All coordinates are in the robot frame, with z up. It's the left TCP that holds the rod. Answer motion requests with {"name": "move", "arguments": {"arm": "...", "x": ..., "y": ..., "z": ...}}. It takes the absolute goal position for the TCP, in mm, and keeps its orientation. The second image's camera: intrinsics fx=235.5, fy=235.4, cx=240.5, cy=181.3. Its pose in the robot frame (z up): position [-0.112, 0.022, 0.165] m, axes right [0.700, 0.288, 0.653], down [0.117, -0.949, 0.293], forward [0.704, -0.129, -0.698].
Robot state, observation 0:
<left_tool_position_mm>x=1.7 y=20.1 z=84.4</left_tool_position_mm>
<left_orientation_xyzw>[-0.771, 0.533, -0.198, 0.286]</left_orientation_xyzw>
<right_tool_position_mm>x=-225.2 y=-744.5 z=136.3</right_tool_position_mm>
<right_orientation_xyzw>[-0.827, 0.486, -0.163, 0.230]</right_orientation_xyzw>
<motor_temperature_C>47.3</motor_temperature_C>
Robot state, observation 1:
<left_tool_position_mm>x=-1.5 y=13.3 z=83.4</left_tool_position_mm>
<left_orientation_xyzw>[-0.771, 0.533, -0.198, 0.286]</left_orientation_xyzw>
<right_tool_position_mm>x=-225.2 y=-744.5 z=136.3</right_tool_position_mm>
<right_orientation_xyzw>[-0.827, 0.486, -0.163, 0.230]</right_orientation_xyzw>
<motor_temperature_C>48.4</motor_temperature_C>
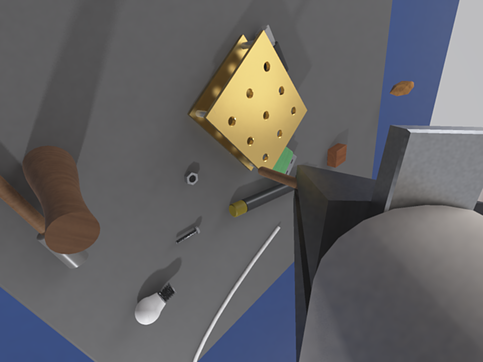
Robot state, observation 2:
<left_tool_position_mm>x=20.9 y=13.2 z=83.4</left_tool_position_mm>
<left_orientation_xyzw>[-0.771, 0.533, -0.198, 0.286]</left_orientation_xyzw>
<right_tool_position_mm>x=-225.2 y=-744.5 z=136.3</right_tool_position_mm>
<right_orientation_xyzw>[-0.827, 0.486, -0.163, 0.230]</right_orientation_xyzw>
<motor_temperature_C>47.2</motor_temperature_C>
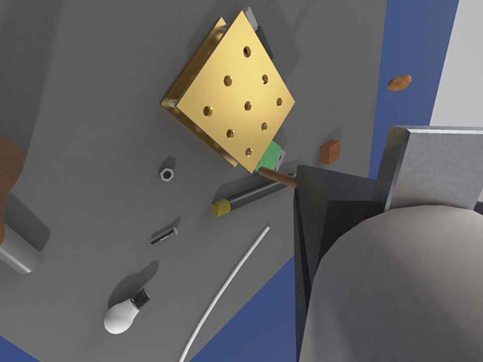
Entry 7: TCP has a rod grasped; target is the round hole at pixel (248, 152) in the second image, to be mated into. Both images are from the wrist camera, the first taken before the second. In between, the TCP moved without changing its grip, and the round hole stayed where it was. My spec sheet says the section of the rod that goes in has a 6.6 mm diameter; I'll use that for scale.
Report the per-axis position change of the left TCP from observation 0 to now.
x=19.2 y=-6.9 z=-1.0
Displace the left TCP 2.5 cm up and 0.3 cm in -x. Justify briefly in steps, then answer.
Now at x=20.9 y=13.2 z=83.4
Move by x=-3.0 y=0.0 z=25.0
x: 20.9 - 3.0 = 17.9
y: 13.2 + 0.0 = 13.2
z: 83.4 + 25.0 = 108.4
So: {"name": "move", "arguments": {"arm": "left", "x": 17.9, "y": 13.2, "z": 108.4}}
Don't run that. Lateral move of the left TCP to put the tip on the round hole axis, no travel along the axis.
{"name": "move", "arguments": {"arm": "left", "x": 29.3, "y": 23.3, "z": 83.4}}
